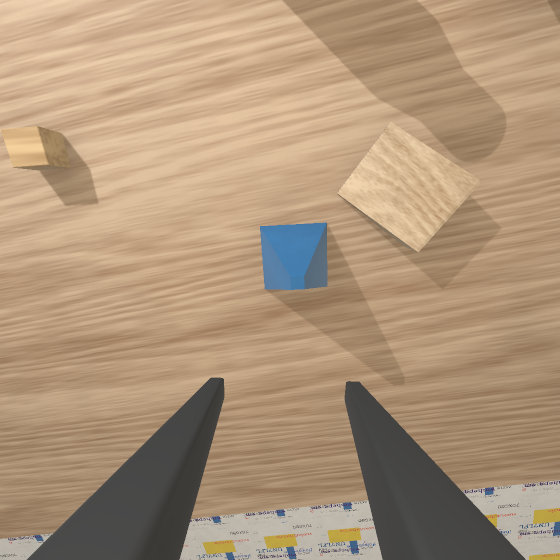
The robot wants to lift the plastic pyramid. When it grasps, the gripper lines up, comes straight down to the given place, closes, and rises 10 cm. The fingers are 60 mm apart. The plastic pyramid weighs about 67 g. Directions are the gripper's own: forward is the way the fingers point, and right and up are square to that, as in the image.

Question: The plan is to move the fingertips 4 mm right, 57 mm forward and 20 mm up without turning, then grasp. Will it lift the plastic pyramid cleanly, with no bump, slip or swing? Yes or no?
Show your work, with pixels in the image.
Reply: Open fingertips: (247, 305) and (336, 307)
Their height above the table: 45 mm
Way in: clear.
Between the pads: nothing. They close 6 mm to the side of it.
Answer: No
